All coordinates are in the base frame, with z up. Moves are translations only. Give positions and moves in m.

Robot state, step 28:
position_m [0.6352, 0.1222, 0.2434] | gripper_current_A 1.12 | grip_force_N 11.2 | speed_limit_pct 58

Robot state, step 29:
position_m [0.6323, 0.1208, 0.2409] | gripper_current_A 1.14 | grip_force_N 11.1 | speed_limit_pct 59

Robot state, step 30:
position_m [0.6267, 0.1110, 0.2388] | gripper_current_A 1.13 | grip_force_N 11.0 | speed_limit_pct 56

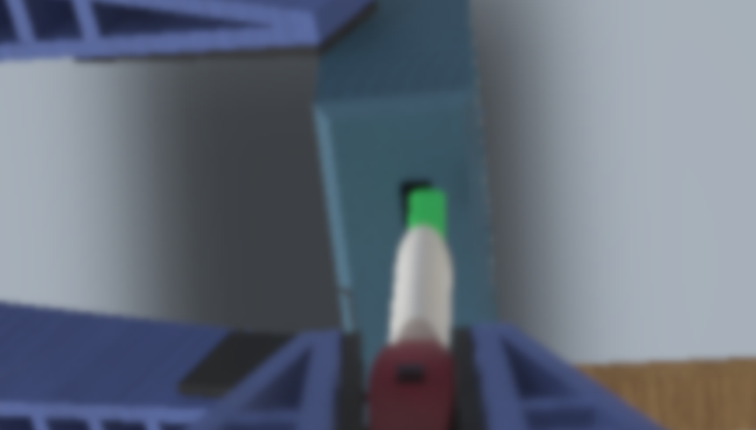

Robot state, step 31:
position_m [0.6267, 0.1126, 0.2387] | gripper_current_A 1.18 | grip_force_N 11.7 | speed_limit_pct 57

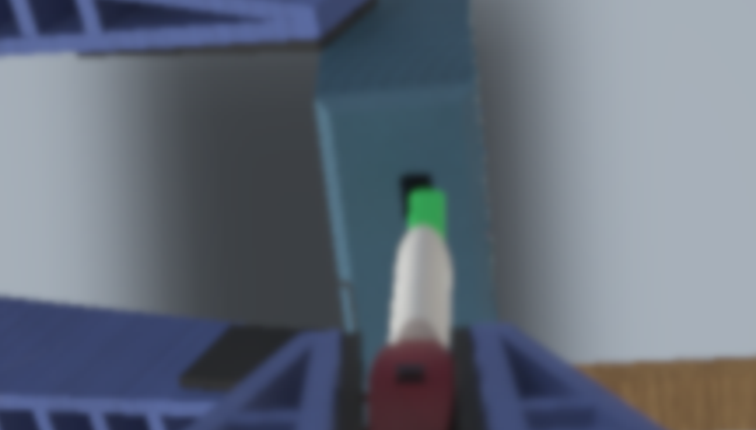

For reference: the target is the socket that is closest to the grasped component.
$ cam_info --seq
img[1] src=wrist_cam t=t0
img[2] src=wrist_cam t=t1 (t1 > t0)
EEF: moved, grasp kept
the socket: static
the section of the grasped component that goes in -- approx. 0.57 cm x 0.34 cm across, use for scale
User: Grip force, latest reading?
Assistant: 11.7 N
